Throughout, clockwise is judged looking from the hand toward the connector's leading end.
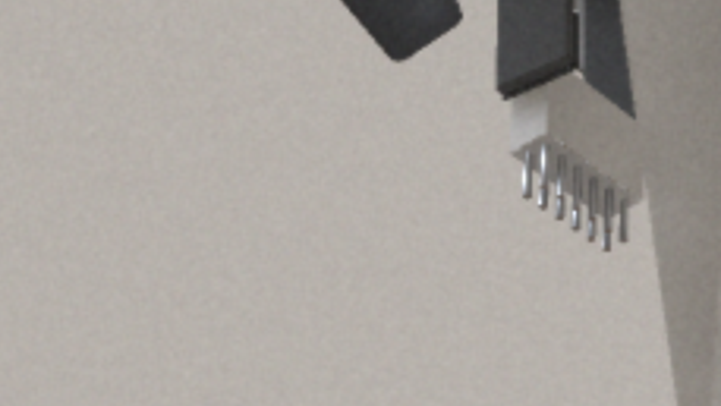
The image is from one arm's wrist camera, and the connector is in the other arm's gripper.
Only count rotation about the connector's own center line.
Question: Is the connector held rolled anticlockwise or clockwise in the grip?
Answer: Clockwise
